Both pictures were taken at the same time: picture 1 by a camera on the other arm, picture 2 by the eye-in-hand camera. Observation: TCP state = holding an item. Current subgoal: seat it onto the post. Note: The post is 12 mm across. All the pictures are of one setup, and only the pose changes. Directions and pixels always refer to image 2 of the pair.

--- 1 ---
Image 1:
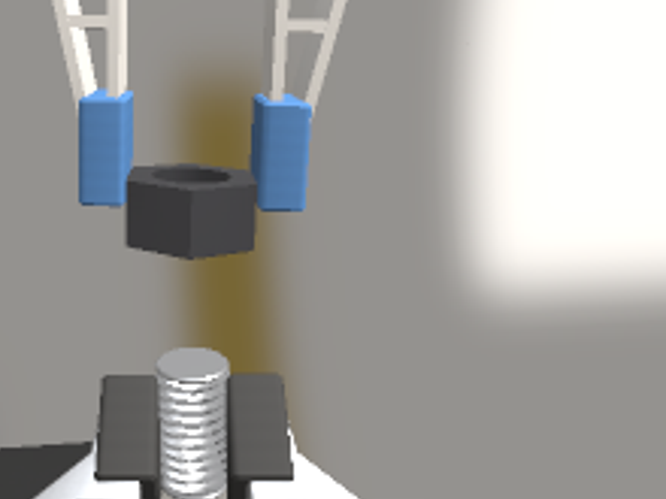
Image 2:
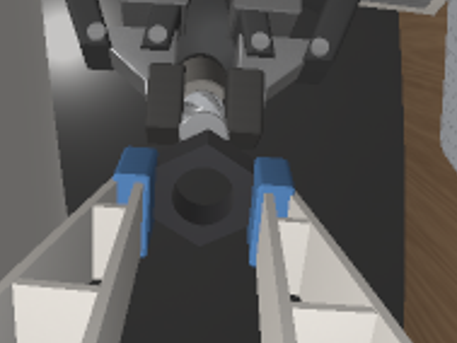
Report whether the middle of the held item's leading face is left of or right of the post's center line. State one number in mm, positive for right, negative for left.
-0.4
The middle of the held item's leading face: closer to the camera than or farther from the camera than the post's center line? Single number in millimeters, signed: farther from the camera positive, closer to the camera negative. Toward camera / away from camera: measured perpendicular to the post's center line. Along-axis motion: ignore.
3.5
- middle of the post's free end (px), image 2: (203, 135)
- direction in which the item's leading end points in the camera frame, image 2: [0.05, -0.42, 0.91]

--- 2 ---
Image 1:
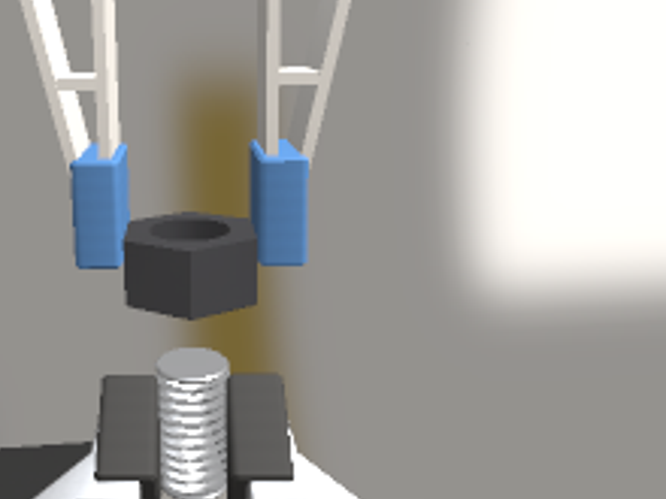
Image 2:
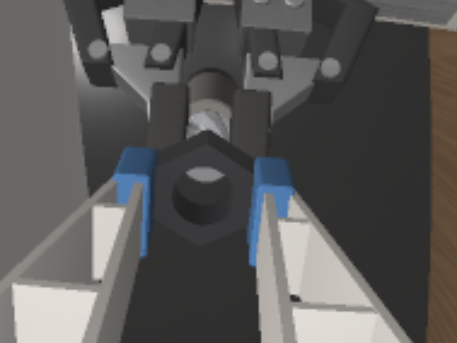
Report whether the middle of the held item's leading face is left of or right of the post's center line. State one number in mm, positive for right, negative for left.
0.0
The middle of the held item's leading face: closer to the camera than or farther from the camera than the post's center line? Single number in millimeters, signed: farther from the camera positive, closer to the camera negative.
0.0
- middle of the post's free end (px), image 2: (206, 159)
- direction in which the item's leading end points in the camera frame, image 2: [0.05, -0.42, 0.91]

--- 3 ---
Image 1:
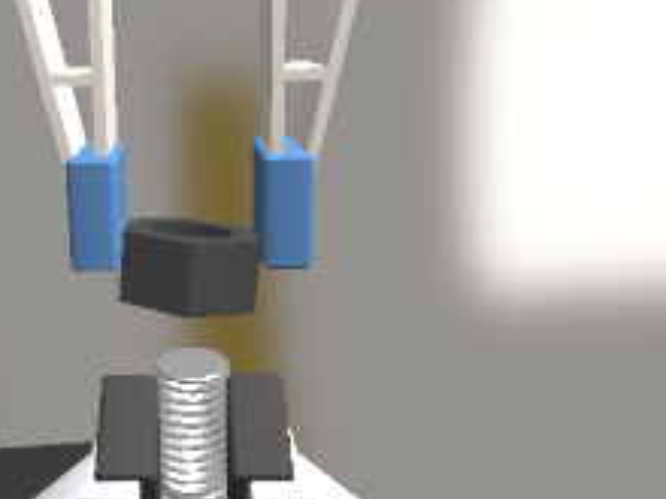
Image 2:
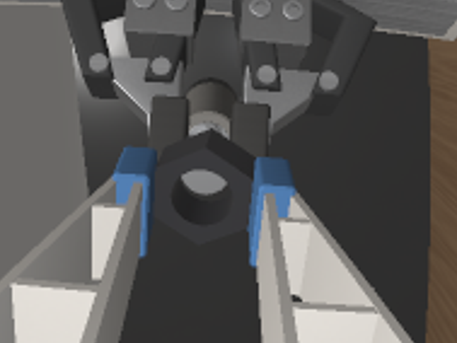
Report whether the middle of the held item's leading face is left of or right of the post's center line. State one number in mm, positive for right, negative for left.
0.7
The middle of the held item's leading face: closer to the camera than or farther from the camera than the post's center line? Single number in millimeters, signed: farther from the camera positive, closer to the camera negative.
-4.1
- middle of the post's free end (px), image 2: (205, 172)
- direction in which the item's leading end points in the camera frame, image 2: [0.16, -0.50, 0.85]

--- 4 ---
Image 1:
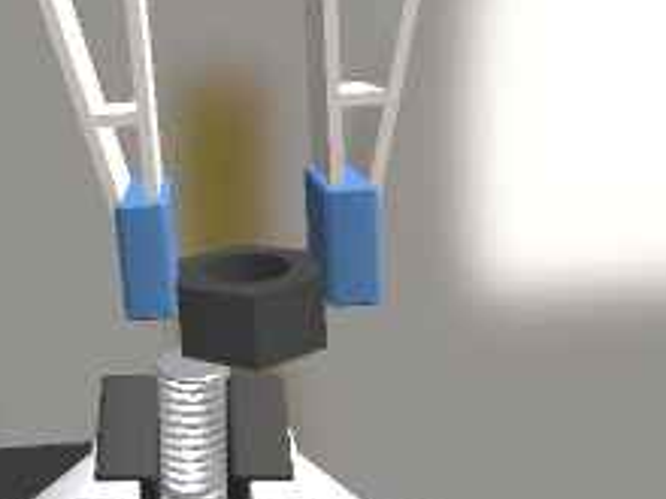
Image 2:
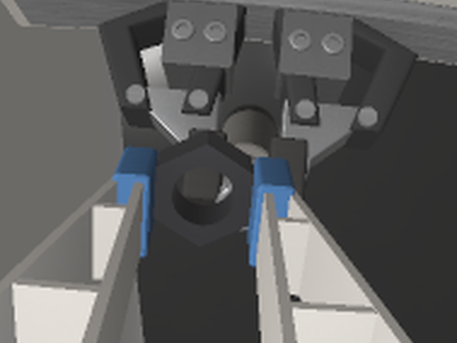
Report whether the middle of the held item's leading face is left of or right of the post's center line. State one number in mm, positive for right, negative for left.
-9.1
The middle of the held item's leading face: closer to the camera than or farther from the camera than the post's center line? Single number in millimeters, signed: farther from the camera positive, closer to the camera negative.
-9.2
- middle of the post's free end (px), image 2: (241, 208)
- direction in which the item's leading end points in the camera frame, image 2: [0.05, -0.42, 0.91]

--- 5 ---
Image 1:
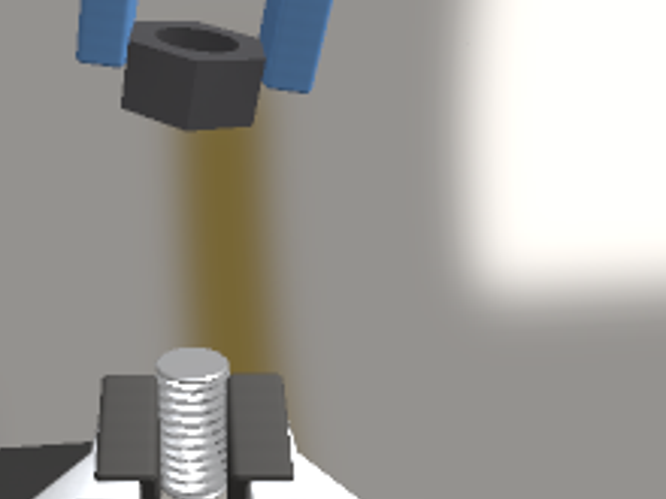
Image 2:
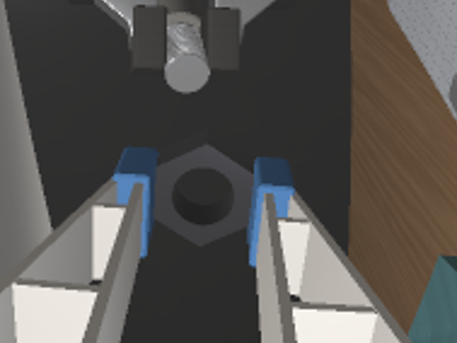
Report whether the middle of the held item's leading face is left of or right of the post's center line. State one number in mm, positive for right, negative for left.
-1.0
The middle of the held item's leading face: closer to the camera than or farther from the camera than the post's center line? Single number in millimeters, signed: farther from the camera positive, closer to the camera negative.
3.9
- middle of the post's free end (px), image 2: (187, 74)
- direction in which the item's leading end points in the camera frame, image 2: [0.05, -0.42, 0.91]
